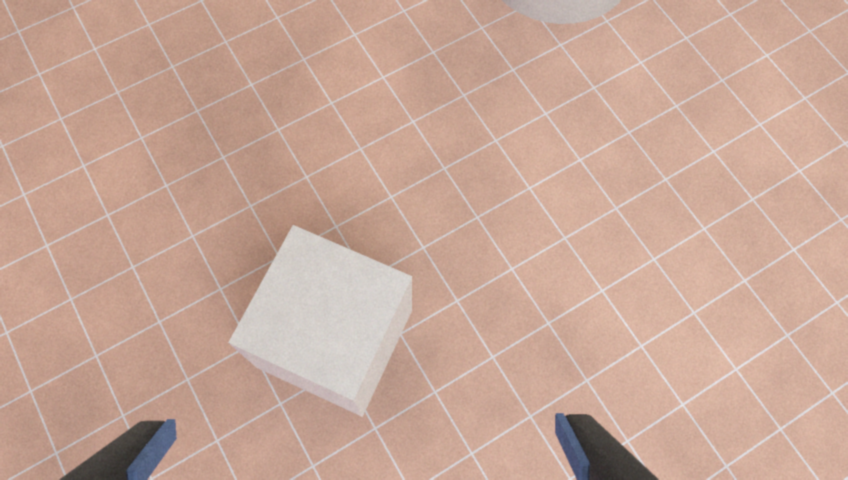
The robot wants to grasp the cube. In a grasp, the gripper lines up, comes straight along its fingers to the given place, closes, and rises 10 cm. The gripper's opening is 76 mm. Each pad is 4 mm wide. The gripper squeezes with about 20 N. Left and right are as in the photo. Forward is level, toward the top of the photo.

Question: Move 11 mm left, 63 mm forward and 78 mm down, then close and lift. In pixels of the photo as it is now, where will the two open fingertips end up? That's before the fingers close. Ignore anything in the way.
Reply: [239, 256] and [467, 254]

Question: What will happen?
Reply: It slips out as the fingers close.

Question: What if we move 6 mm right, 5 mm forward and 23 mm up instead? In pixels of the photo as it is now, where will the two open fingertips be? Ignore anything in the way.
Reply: [175, 386] and [612, 379]

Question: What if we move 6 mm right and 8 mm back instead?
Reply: [202, 471] and [586, 465]

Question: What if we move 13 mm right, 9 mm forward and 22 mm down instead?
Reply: [266, 399] and [589, 395]

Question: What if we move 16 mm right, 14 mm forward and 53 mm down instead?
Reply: [299, 394] and [572, 390]

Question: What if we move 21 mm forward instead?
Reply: [188, 327] and [548, 323]

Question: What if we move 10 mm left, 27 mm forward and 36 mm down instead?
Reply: [191, 334] and [482, 331]

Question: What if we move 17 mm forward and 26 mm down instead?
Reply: [218, 366] and [530, 362]
